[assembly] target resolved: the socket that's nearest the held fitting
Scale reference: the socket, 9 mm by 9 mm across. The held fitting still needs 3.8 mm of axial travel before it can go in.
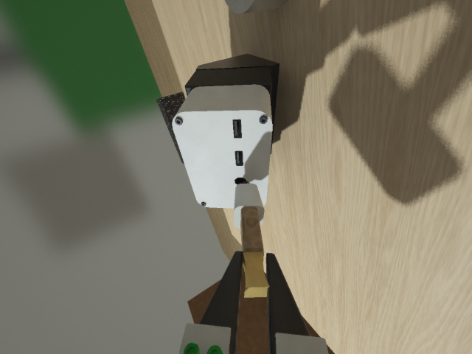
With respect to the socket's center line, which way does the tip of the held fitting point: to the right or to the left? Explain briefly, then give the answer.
Tip at (245, 185)
50 mm back along its center line: (251, 246)
If it were straight, that would be at (240, 249)
The difference has a component of 10.5 px to the right
At about 1.81 px/mm, that's 10.5 / 1.81 = 5.8 mm
Its back end leans asin(5.8 / 50) = 7° that way, so its tip points to the left
Answer: left
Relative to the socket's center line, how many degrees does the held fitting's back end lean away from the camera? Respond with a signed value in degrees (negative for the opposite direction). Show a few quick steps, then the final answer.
If it were straight, the held fitting would be seen about 47° from end-on
It's seen about 42° from end-on
Its back end leans 47 - 42 = 5° nearer to the camera, so its tip points further from the camera
Answer: -5
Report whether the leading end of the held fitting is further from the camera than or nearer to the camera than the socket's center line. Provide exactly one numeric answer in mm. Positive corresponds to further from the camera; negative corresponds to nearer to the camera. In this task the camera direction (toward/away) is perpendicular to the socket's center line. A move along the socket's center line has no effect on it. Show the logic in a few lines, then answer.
Tip at (245, 185), socket at (240, 181)
Gap along the axis ≈ 3.8 mm
Pushed straight in, it lands at (245, 181)
Its miss has a component of 0.5 px nearer to the camera
Scale that way ≈ 0.92 px/mm
Offset = 0.5 / 0.92 = 0.5 mm
Answer: -0.5
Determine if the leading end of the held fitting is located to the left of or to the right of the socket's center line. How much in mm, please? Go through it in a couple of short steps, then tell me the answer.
Tip at (245, 185), socket at (240, 181)
Gap along the axis ≈ 3.8 mm
Pushed straight in, it lands at (245, 181)
Its miss has a component of 4.9 px to the right
Scale that way ≈ 1.32 px/mm
Offset = 4.9 / 1.32 = 3.7 mm
Answer: right, 3.7 mm
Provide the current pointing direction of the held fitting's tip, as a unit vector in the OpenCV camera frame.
[-0.02, -0.66, 0.75]
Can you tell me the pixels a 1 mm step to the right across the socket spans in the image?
1.3
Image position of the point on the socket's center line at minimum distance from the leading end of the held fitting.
(240, 185)
